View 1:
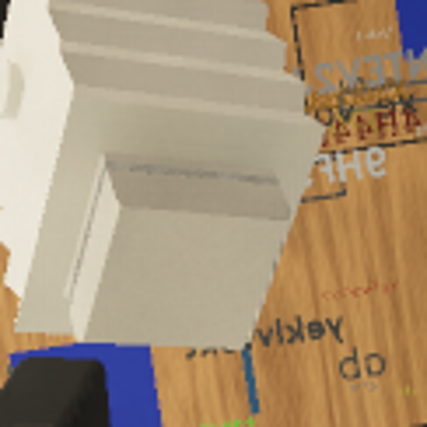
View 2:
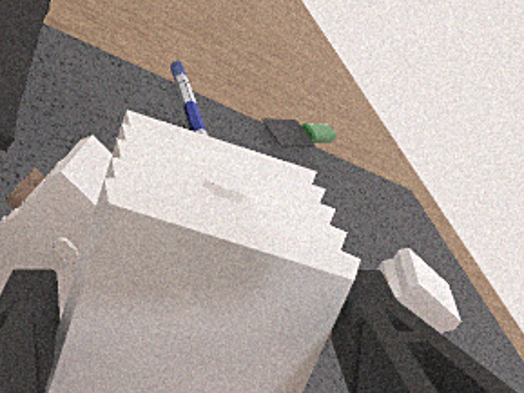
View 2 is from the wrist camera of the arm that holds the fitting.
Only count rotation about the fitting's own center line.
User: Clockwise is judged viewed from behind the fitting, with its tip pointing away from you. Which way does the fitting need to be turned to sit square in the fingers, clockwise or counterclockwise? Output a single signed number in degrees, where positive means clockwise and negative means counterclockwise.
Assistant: -19
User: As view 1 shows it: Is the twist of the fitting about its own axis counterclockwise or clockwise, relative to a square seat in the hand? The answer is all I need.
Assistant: Counterclockwise
